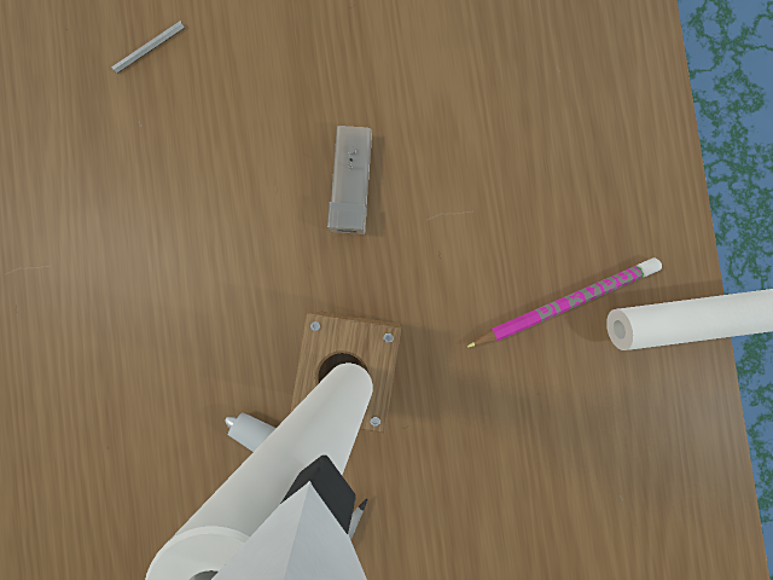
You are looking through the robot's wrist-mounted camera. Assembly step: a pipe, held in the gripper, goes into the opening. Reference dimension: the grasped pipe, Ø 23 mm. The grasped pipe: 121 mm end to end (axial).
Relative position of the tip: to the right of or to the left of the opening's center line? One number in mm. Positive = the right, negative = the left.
3.5
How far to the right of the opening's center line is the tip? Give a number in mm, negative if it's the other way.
3.5
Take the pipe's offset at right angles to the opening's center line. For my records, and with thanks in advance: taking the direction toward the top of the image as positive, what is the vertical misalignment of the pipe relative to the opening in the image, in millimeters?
-4.1 mm
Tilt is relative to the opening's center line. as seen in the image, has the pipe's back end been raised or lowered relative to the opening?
it's been lowered.
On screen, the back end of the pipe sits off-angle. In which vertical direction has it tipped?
Down
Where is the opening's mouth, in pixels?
(341, 377)
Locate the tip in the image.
(348, 387)
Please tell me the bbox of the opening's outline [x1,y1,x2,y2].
[317, 353, 365, 402]
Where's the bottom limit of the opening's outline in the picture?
(341, 402)
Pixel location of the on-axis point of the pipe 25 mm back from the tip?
(338, 403)
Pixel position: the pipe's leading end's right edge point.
(372, 387)
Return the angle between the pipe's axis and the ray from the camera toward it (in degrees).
18
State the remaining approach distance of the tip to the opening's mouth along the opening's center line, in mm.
Unclear from nearly end-on: probably 0 to 9 mm. A look from the side would help.
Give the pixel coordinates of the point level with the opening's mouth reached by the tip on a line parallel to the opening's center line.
(349, 386)
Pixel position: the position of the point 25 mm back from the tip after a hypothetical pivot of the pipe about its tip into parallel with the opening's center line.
(341, 401)
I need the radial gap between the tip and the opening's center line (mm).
5.4
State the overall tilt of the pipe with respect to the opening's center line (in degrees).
4
